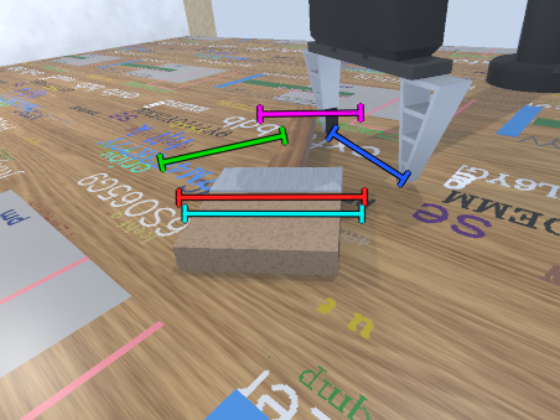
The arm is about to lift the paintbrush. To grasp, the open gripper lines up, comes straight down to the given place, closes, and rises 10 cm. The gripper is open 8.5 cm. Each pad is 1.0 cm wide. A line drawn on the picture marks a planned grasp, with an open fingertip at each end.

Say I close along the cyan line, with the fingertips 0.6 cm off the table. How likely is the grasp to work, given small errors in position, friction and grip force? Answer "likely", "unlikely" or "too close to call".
likely
